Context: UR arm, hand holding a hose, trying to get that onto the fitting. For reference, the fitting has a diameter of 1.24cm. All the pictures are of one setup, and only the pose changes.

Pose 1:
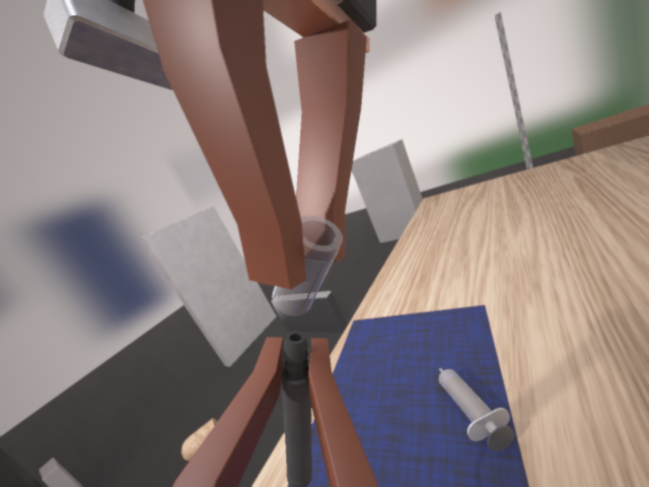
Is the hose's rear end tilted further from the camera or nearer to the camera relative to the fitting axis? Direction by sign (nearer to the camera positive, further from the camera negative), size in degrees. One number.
26
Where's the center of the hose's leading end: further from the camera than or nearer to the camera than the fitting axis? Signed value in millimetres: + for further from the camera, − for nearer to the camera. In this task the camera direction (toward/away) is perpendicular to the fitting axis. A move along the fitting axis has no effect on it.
-4.4
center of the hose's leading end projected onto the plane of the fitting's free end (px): (293, 343)
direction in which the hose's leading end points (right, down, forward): [-0.30, 0.70, 0.65]
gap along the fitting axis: 24.6 mm

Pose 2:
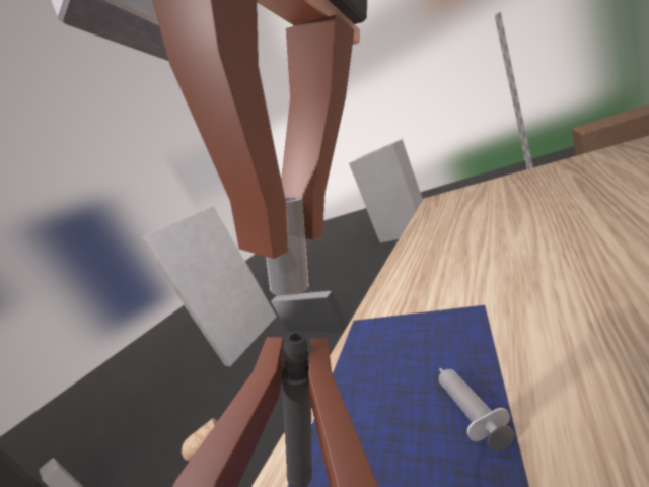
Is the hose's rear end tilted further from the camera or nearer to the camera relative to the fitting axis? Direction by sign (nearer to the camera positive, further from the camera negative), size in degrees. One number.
-2
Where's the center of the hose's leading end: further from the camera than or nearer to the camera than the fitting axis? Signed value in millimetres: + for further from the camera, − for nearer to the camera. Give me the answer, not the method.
1.7
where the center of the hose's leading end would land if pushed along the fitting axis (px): (291, 335)
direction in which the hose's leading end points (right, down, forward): [0.05, 0.95, 0.30]
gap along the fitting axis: 26.9 mm

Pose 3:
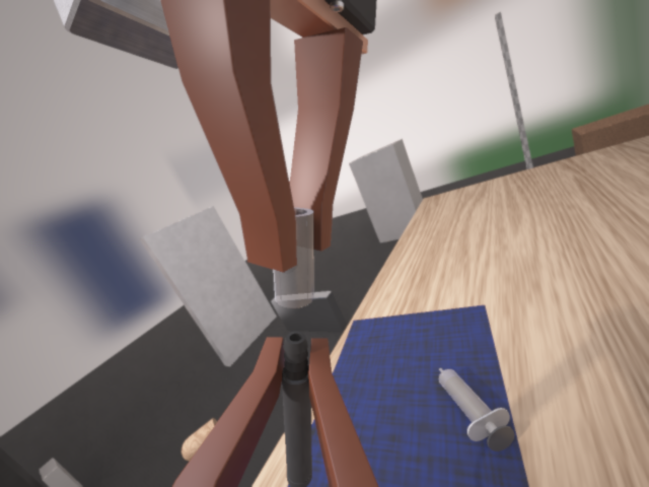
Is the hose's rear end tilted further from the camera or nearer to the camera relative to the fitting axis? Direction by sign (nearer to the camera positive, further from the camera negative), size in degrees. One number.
0
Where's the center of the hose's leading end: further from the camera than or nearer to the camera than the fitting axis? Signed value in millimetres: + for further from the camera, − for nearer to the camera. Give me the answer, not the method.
0.0
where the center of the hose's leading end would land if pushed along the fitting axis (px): (295, 337)
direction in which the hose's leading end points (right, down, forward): [-0.01, 0.94, 0.33]
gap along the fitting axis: 22.2 mm

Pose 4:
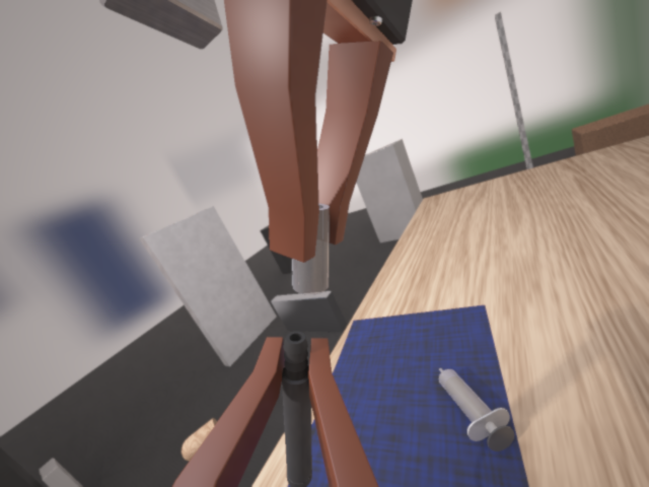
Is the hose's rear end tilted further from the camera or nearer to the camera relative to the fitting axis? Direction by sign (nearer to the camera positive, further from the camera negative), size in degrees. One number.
0
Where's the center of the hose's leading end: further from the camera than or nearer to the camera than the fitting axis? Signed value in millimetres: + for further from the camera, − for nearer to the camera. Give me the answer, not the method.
11.1
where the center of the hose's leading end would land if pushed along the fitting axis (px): (310, 323)
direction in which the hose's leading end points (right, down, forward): [-0.01, 0.94, 0.33]
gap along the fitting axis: 22.2 mm

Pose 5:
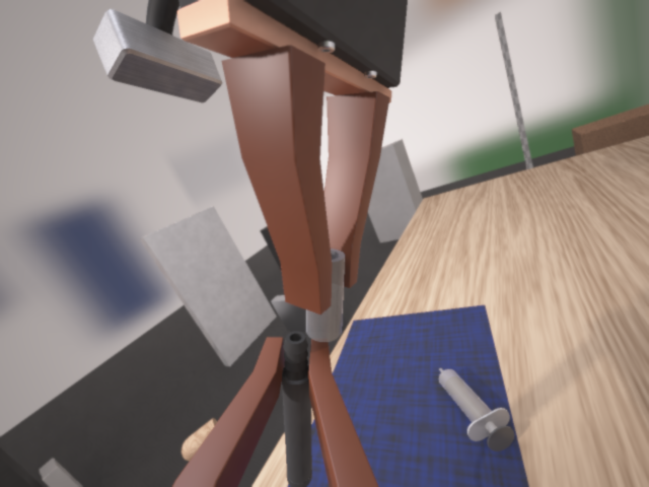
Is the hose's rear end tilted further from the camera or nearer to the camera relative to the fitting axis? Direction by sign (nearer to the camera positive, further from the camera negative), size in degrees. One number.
0
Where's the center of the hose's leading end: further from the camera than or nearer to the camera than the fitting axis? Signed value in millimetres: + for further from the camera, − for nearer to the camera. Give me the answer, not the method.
2.5
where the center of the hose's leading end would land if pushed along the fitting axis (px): (323, 333)
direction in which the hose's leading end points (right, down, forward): [-0.01, 0.94, 0.33]
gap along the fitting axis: 1.8 mm

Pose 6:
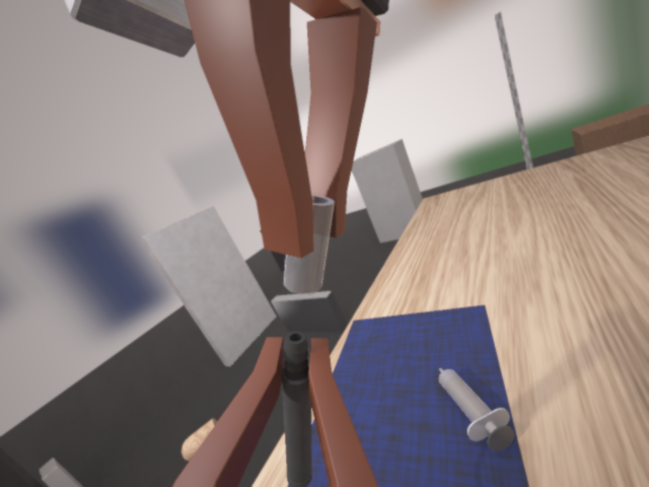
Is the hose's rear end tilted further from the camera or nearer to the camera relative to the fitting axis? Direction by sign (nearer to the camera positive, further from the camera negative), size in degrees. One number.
4
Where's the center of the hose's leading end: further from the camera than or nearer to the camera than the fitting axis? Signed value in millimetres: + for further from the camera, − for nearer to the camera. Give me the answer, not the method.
2.4
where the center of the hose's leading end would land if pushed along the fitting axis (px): (303, 333)
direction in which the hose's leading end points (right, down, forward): [-0.13, 0.92, 0.38]
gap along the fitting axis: 27.9 mm

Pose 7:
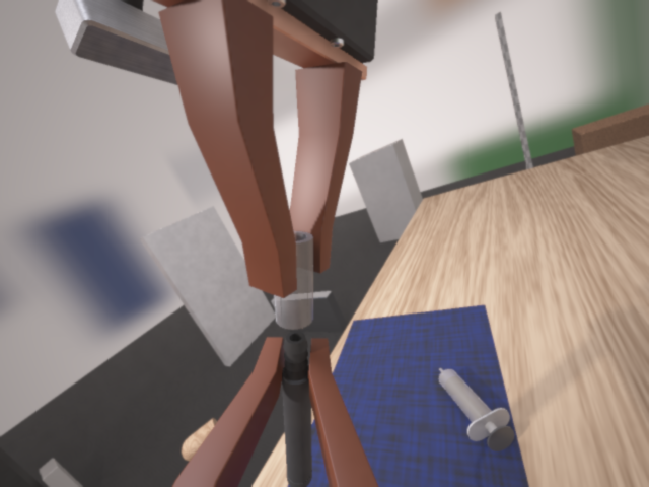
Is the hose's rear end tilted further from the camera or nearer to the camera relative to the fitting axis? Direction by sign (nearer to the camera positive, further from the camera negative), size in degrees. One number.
0
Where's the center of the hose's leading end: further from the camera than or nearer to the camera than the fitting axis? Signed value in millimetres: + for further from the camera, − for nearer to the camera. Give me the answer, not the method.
0.0
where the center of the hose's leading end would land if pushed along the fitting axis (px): (295, 337)
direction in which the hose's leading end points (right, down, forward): [-0.01, 0.95, 0.33]
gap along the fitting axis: 11.2 mm

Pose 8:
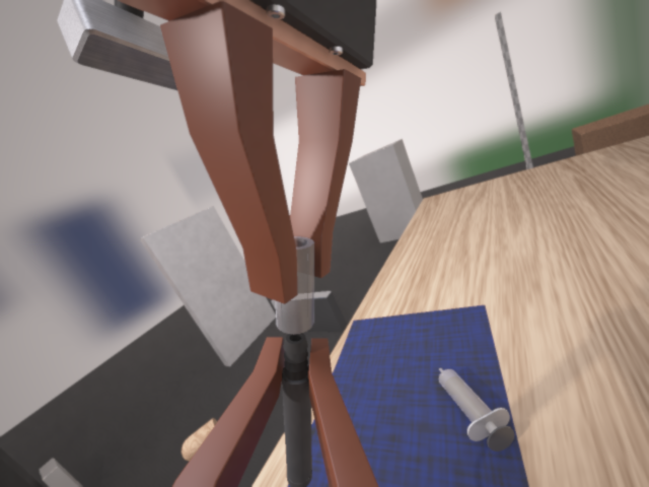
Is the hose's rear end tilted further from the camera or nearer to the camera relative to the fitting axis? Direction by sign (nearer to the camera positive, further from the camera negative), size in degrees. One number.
0
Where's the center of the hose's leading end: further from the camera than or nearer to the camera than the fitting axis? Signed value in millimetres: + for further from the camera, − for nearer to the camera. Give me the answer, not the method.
0.0
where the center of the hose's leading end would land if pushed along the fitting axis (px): (295, 337)
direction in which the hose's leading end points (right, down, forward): [-0.01, 0.95, 0.33]
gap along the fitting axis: 8.6 mm
